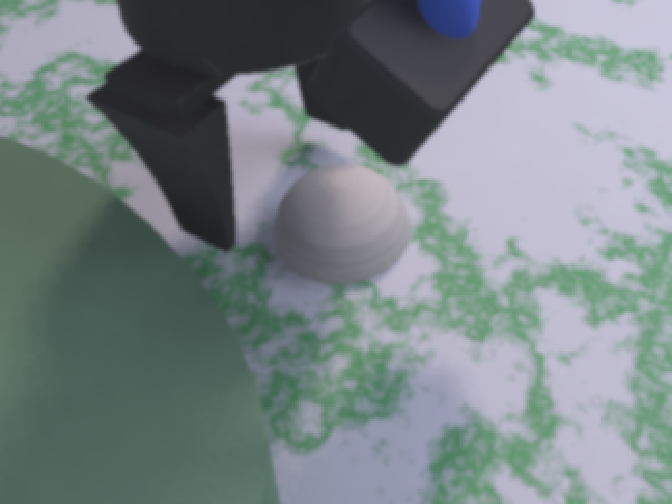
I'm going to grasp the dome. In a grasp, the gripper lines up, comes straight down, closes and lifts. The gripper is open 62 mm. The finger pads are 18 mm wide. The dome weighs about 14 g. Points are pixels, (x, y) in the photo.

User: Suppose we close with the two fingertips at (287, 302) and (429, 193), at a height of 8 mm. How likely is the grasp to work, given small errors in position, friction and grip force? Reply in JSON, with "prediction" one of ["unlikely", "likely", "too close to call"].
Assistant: {"prediction": "too close to call"}
